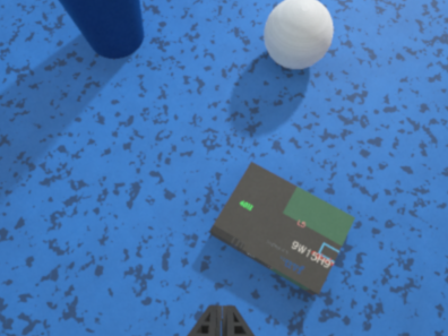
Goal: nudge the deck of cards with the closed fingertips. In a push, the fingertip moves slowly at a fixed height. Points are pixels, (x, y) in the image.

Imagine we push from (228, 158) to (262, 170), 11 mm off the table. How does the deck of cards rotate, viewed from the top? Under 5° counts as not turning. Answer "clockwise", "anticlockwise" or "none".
clockwise
